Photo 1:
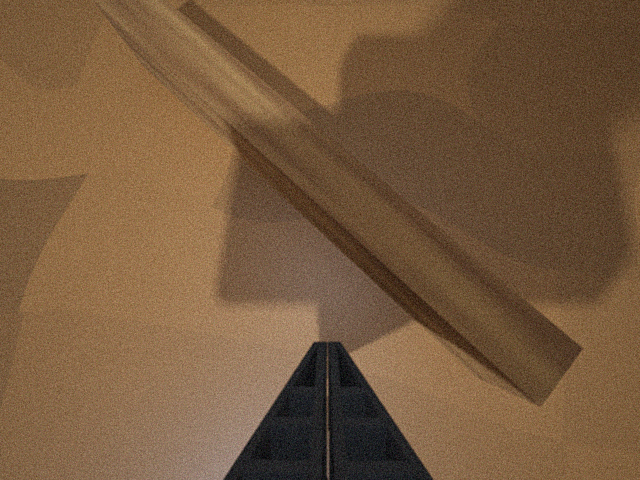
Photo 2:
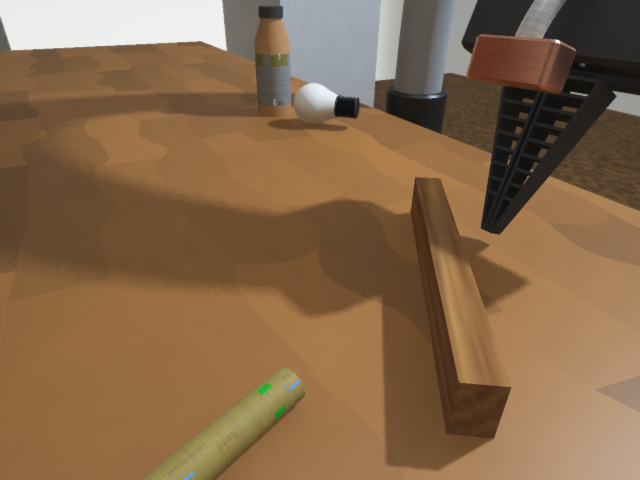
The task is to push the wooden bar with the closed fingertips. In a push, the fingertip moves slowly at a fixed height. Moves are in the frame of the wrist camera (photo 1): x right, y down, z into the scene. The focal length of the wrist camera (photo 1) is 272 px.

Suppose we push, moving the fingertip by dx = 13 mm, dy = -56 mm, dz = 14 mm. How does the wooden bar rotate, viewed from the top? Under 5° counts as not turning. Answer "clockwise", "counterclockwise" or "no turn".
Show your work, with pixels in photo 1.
The push goes from (327, 360) to (361, 194).
In photo 1, it goes mostly up.
The center of mass is at (293, 162). Projected to the push's height, it's at (294, 169).
The push's line passes right of the center of mass.
Pushing up, right of the center of mass, turns it counterclockwise.
Answer: counterclockwise
